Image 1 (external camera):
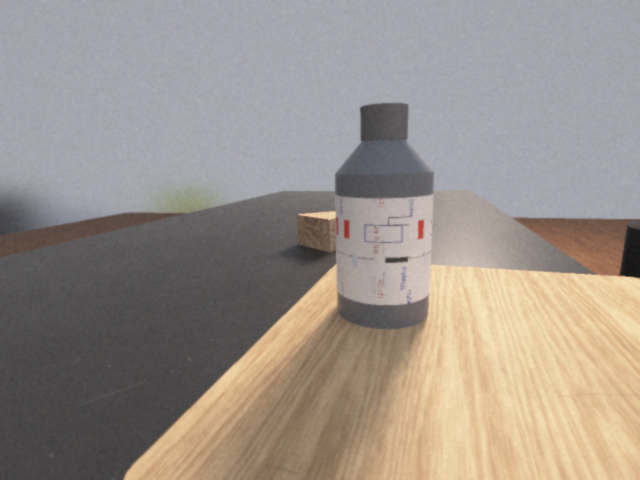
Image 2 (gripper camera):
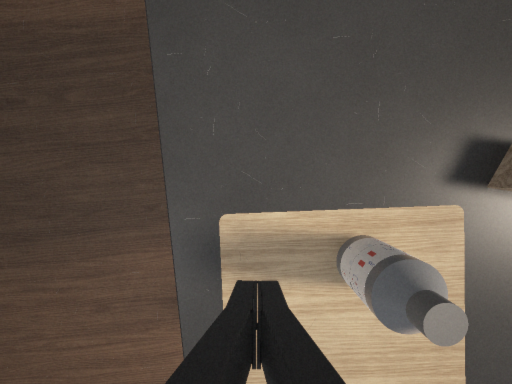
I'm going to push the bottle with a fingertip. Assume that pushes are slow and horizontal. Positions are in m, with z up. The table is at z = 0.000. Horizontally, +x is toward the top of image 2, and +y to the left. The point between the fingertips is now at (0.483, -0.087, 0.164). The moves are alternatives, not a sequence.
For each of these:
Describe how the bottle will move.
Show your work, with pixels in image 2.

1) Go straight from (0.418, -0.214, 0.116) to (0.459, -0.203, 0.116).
Center of mass: (386, 279)
Path: (445, 366) to (431, 306)
The push is 0.116 m up, and the edge of the base is 0.030 m past the center of mass.
Tipping takes table friction over about 0.3, and most tables have more.
Answer: It starts to tip over.

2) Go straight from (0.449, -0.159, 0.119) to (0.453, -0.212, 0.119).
Center of mass: (386, 279)
Path: (366, 322) to (447, 316)
The push is 0.119 m up, and the edge of the base is 0.030 m past the center of mass.
Tipping takes table friction over about 0.3, and most tables have more.
Answer: It starts to tip over.
